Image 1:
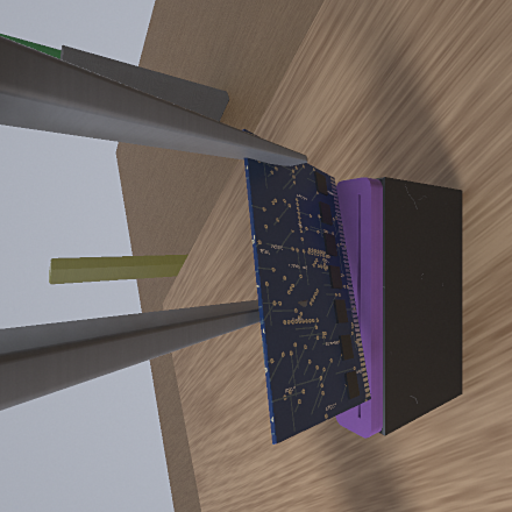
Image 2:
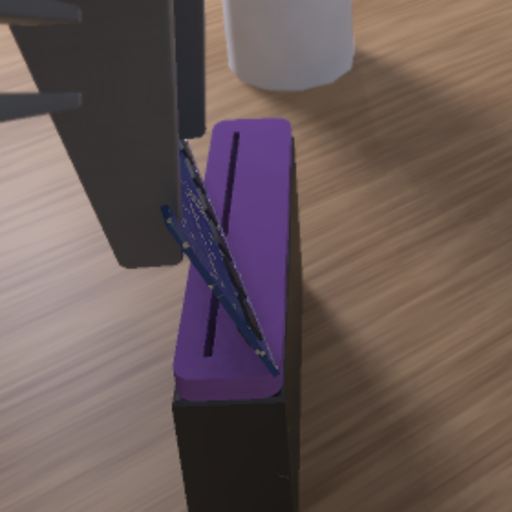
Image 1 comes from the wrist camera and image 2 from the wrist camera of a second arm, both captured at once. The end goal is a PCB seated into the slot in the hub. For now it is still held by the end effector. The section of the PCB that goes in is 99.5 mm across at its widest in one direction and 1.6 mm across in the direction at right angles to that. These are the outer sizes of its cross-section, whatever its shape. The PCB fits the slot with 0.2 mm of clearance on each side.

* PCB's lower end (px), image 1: x=350, y=280
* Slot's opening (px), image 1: x=358, y=305
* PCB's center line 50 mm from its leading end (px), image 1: x=268, y=271
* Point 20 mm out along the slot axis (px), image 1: x=321, y=312
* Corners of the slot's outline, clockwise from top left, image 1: x=357, y=199, x=360, y=199, x=360, y=412, x=357, y=411
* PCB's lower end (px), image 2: x=224, y=241
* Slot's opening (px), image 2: x=224, y=227
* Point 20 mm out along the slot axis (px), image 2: x=218, y=168
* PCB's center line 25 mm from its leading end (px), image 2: x=183, y=180
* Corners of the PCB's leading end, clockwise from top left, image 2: x=184, y=146, x=188, y=144, x=277, y=366, x=271, y=369
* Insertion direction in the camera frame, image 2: [0.02, 0.87, 0.49]
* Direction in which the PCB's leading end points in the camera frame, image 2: [0.34, 0.72, 0.60]
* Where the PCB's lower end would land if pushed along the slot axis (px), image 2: x=225, y=252
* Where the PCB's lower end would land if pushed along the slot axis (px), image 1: x=357, y=279
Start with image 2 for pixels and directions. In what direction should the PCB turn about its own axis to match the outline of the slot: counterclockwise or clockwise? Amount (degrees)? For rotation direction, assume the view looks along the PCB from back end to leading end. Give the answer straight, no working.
Clockwise, 18°
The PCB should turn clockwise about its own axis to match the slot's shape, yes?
Yes
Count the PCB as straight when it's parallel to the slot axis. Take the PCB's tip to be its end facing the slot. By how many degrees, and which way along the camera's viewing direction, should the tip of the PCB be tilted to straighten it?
7° toward the camera
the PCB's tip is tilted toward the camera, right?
no
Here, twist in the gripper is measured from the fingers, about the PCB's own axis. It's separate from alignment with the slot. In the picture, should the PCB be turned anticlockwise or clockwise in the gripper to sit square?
clockwise
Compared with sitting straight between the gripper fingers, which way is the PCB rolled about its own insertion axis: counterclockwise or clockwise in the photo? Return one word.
counterclockwise
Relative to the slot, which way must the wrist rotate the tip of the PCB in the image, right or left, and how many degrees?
Left, 20 degrees
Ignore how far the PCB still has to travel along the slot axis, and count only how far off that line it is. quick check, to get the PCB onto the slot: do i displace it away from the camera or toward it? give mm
away from the camera, 11.5 mm
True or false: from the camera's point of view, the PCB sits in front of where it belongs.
True
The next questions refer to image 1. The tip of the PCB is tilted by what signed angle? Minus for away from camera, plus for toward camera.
-21°
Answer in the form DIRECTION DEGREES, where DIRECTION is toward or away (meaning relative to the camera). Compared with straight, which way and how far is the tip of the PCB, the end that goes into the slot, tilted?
away 21
